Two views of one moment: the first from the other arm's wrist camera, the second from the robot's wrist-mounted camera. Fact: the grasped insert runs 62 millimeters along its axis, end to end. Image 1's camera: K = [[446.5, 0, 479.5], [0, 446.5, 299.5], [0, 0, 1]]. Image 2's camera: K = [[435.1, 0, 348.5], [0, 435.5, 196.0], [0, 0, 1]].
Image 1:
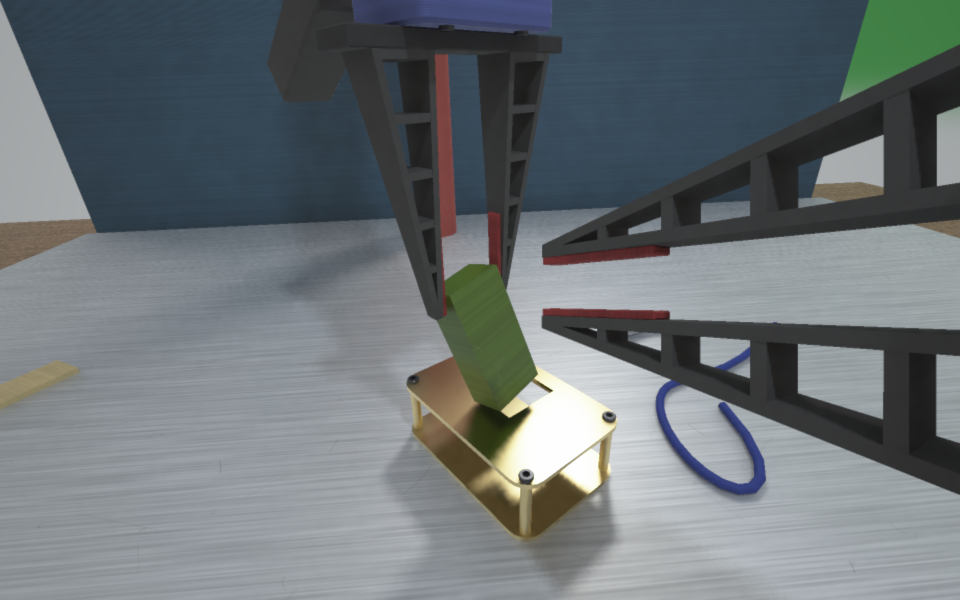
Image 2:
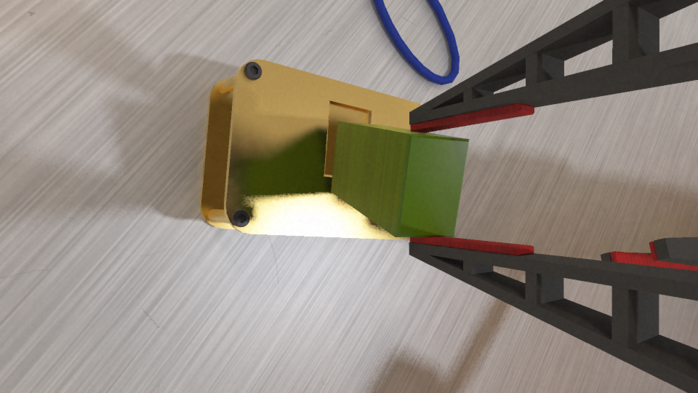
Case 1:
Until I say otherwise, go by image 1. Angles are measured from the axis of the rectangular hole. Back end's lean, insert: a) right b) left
b

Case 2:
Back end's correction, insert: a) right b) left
a

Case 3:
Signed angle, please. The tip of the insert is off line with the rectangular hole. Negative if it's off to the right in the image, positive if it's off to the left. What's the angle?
-19°

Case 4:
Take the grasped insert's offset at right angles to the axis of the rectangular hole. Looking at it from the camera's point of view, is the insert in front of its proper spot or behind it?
front

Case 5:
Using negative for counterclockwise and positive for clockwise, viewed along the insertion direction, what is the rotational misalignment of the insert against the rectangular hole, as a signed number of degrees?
-5°

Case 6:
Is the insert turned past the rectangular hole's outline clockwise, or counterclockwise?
counterclockwise

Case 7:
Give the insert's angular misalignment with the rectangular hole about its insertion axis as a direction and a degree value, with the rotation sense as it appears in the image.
anticlockwise 5 deg

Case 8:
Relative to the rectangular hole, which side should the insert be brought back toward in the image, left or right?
Right

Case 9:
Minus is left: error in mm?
-5.4 mm

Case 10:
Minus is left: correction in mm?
5.4 mm
